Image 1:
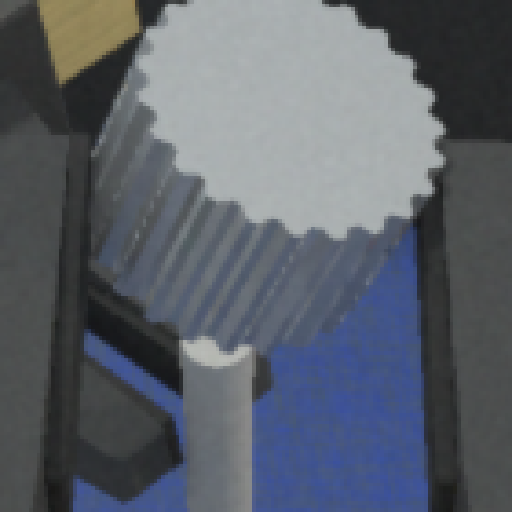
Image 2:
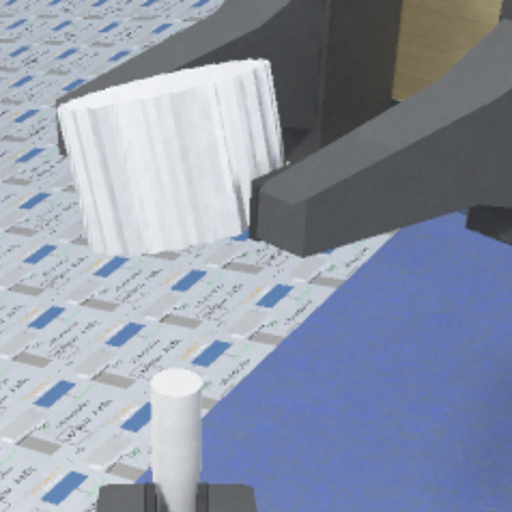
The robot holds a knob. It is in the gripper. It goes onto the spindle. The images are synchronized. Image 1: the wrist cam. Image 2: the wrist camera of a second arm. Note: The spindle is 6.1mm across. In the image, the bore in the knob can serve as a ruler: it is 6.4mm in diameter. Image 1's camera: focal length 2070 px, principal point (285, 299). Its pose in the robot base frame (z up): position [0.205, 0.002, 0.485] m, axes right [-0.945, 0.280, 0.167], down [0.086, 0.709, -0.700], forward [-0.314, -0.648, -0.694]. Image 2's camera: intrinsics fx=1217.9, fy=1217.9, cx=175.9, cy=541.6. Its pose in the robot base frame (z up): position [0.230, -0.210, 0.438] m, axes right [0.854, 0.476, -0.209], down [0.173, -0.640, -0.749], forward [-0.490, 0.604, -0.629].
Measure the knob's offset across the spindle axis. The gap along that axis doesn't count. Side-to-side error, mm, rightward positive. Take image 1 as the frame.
0.9 mm
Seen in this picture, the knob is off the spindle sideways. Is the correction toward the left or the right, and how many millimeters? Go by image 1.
Toward the left, 0.9 mm
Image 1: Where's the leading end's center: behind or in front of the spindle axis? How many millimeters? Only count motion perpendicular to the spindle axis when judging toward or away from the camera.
In front, 3.3 mm
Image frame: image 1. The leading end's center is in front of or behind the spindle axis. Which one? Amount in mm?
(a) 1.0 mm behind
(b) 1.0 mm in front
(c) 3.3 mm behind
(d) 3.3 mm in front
d
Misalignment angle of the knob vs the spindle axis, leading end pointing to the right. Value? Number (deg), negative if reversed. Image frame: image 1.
-18
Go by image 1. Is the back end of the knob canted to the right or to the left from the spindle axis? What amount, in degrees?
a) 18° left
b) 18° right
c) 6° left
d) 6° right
b
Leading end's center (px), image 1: (227, 226)
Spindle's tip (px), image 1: (217, 337)
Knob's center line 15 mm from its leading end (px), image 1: (293, 105)
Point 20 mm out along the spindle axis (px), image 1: (215, 184)
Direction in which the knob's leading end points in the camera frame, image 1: [-0.33, 0.54, 0.77]
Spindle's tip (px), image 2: (176, 382)
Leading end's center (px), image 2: (190, 224)
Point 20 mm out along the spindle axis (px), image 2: (176, 226)
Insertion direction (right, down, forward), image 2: [0.00, 0.76, 0.64]
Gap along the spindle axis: 18.8 mm
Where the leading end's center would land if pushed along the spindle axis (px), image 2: (189, 369)
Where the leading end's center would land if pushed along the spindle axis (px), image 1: (228, 368)
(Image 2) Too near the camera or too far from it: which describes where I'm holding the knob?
Too far from it.
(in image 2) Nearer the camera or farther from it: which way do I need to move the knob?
Nearer the camera.
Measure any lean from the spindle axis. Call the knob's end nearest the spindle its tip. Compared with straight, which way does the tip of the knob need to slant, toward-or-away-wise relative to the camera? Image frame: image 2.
Away from the camera
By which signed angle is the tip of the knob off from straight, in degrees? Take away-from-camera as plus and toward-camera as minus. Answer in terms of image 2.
-14°
